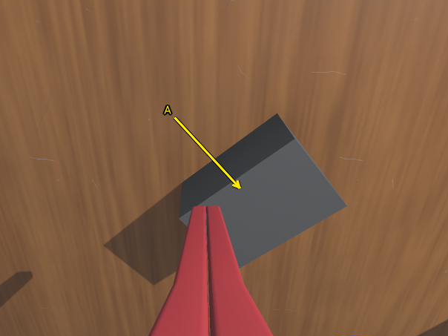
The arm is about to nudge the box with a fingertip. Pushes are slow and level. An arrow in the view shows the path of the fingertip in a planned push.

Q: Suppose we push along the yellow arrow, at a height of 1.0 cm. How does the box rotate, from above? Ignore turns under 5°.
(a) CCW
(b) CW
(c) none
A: a
